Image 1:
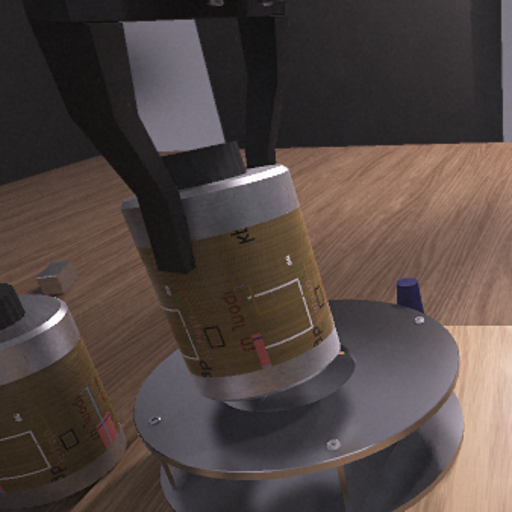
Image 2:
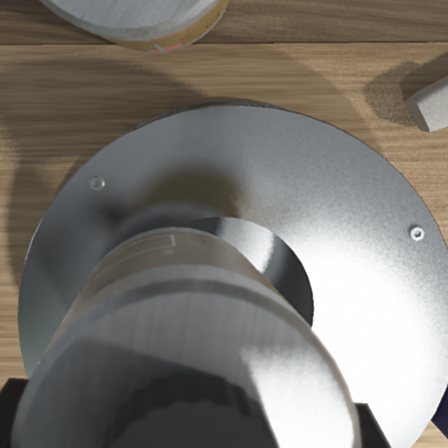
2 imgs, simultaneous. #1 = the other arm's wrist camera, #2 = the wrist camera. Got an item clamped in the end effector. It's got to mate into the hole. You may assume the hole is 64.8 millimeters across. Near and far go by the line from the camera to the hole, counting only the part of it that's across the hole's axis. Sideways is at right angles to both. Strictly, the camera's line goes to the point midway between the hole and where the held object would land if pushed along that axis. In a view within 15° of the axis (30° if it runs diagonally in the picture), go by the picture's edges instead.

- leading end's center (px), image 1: (271, 367)
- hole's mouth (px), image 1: (287, 371)
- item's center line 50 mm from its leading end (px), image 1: (232, 258)
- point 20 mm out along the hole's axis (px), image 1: (278, 334)
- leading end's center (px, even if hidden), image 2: (174, 325)
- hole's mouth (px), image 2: (219, 309)
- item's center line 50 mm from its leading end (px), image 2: (181, 389)
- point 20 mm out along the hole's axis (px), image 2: (221, 336)
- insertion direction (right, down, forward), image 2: [0.03, -0.12, 0.99]
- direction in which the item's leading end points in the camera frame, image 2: [-0.06, 0.02, 1.00]
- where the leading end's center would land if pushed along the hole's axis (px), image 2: (176, 310)
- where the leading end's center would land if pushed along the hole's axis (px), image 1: (277, 389)
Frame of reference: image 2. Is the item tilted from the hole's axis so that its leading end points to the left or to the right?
left
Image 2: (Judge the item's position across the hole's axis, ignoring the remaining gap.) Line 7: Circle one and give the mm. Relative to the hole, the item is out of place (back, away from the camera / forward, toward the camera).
Back, away from the camera, 1 mm
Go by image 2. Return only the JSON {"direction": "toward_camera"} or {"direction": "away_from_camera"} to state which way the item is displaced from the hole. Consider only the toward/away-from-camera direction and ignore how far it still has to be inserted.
{"direction": "away_from_camera"}
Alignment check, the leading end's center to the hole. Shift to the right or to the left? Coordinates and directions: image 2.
right
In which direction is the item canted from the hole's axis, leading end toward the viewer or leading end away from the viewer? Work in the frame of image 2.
away
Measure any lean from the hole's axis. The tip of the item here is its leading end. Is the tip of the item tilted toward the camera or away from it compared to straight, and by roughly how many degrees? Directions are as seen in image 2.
Away from the camera, 8°
